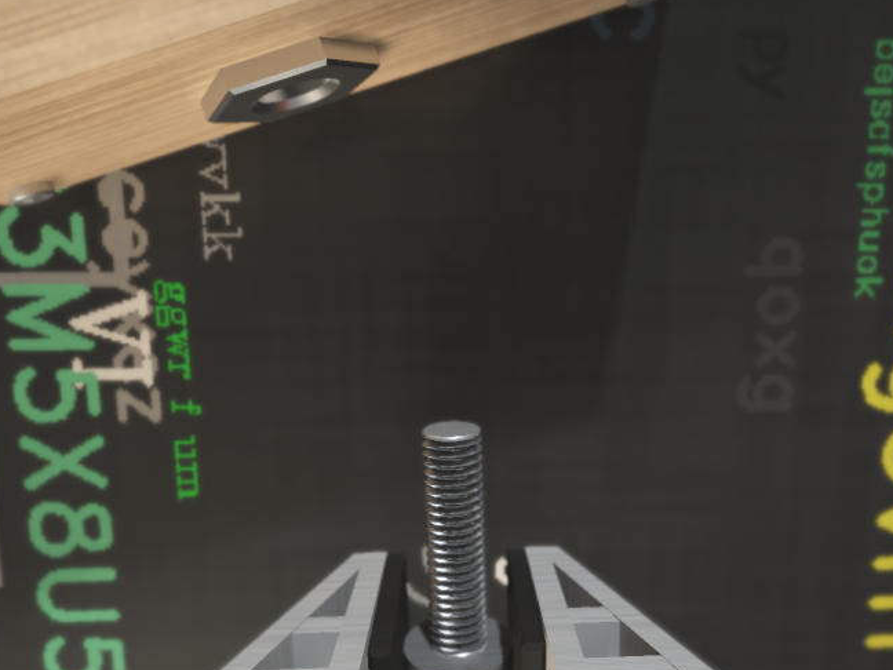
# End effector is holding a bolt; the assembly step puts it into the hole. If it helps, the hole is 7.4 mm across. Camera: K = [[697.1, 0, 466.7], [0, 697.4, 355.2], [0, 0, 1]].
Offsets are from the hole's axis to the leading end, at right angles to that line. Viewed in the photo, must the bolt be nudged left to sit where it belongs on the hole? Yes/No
Yes
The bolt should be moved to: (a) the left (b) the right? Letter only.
a
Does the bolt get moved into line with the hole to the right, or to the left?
left
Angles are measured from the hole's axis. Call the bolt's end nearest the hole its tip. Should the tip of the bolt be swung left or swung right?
It should be swung left.
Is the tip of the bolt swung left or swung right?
It's swung right.
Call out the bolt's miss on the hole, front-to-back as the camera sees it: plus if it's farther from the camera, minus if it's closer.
-5 mm
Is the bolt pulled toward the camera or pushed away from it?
pulled
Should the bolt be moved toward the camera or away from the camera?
away from the camera
